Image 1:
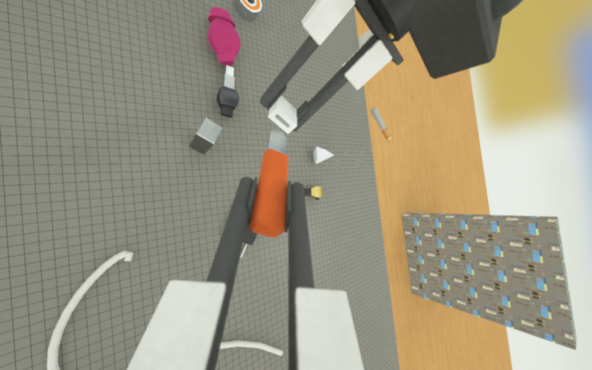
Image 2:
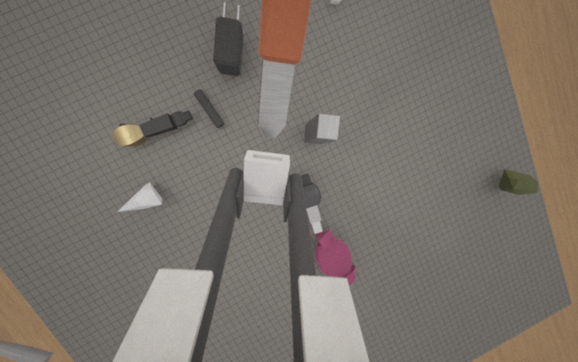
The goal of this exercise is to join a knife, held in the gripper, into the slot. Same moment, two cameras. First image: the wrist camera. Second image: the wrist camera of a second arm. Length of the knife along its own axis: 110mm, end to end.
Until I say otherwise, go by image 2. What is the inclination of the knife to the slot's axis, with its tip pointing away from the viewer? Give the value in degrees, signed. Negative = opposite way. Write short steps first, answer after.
If it were straight, the knife would be seen about 67° from end-on
It's seen about 66° from end-on
Its back end leans 67 - 66 = 1° toward the viewer, so its tip points away from the viewer
Answer: 1
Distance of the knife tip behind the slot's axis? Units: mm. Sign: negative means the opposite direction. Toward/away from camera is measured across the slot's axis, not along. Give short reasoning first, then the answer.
Image 2: tip at [270, 137], slot at [267, 157]
Image 1: tip at [278, 130], slot at [282, 121]
Let g be the gap along the axis, d the offset away from image 2's camera, and s the offset to the right in image 2
s ≈ 0.2 mm
In image 2 it looks 12.1 mm out along the axis: 0.88 g + 0.48 d = 12.1
In image 1 it looks -3.0 mm across the axis (right is positive): -0.59 d - 0.81 s = -3.0
Solving: g = 11.1 mm, d = 4.8 mm
Answer: 4.8
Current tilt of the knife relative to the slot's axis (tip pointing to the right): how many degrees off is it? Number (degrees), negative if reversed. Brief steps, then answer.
Tip at [270, 137]
50 mm back along its center line: [282, 36]
If it were straight, that would be at [279, 36]
The difference has a component of 2.2 px to the right
At about 2.18 px/mm, that's 2.2 / 2.18 = 1.0 mm
Its back end leans asin(1.0 / 50) = 1° that way, so its tip points to the left
Answer: -1
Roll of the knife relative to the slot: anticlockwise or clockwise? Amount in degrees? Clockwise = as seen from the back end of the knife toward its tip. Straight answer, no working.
Anticlockwise, 17 deg
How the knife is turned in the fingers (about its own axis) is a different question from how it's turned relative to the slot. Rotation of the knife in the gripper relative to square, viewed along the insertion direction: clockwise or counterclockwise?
Clockwise
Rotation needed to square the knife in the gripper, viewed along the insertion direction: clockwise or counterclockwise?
Counterclockwise
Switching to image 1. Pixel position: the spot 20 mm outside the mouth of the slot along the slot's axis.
[281, 132]
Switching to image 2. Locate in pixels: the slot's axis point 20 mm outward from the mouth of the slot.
[270, 126]
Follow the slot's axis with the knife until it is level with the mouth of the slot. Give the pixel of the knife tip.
[268, 153]
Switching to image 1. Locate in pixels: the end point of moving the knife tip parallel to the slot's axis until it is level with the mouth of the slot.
[279, 124]
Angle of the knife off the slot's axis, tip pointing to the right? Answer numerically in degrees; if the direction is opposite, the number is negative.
0
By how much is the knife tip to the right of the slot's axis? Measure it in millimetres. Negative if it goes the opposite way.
-3.0
